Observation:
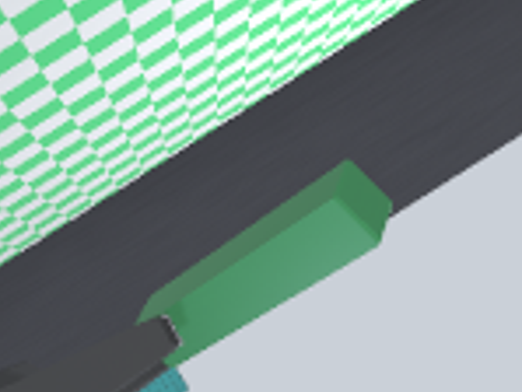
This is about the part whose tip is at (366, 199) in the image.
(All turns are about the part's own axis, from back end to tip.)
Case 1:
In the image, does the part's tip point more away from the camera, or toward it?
Toward
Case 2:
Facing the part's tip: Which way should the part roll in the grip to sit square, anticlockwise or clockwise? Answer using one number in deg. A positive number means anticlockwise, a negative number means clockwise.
-28
